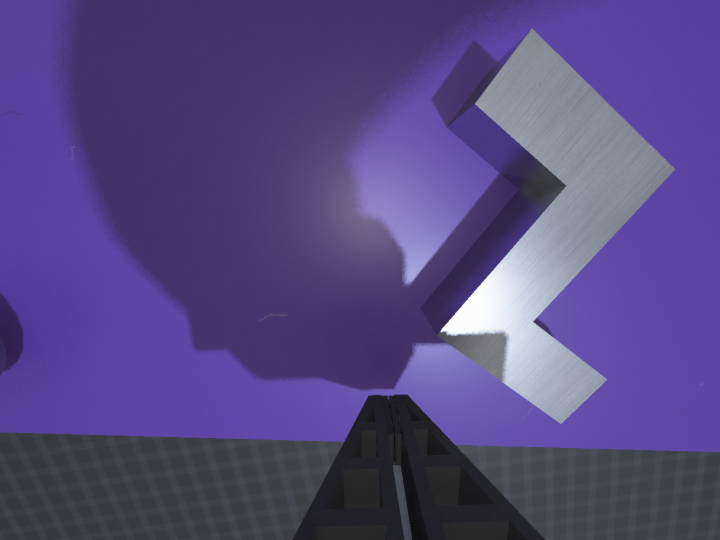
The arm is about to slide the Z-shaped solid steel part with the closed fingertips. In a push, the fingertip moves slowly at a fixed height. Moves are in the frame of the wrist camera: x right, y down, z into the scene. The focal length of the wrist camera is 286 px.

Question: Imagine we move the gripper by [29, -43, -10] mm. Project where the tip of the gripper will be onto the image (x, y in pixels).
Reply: [478, 295]

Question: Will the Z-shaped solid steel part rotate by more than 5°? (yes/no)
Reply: no
